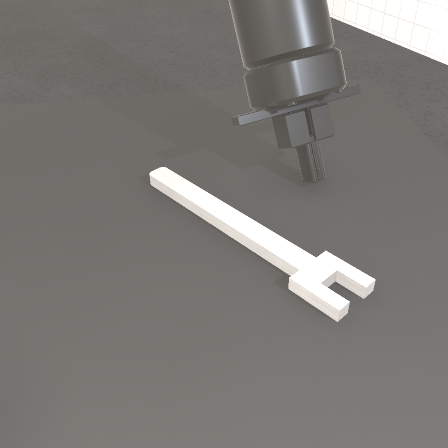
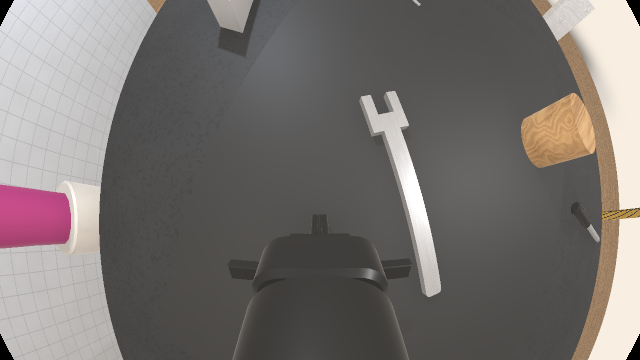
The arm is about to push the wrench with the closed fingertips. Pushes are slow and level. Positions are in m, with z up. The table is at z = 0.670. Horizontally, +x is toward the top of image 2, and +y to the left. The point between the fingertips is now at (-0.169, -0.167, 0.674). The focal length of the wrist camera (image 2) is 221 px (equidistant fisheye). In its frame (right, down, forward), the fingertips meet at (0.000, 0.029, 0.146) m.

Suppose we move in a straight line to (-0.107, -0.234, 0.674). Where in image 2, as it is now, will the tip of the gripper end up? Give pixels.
(408, 136)

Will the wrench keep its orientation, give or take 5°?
No.
